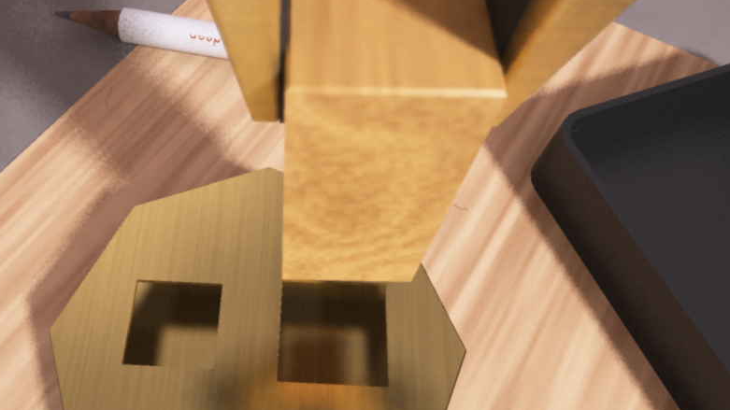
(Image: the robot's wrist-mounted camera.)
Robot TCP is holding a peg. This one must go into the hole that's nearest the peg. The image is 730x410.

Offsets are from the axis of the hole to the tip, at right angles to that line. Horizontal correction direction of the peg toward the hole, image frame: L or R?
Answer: R
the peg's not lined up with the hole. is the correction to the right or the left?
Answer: to the right
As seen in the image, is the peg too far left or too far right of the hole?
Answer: Too far left
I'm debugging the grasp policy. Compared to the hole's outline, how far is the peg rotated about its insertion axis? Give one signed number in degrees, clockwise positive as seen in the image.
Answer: -1.8°
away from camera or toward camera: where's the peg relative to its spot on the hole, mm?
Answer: away from camera, 10.7 mm
